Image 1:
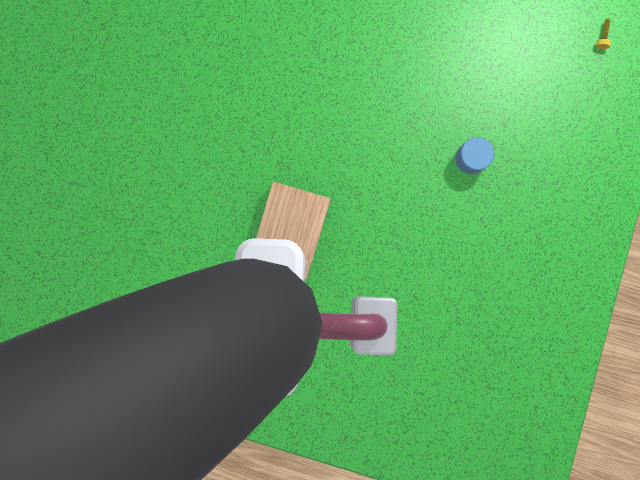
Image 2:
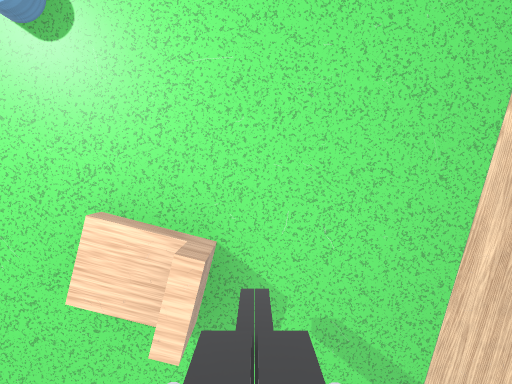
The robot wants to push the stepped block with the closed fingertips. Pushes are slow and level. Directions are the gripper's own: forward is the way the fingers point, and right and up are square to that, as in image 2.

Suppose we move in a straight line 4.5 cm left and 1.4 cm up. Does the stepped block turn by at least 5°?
Yes

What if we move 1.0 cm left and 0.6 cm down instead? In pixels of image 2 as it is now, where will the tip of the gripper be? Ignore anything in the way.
(234, 309)

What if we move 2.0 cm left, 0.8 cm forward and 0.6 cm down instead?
(217, 301)

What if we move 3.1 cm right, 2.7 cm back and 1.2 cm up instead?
(329, 295)

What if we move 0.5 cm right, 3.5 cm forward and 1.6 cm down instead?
(262, 301)
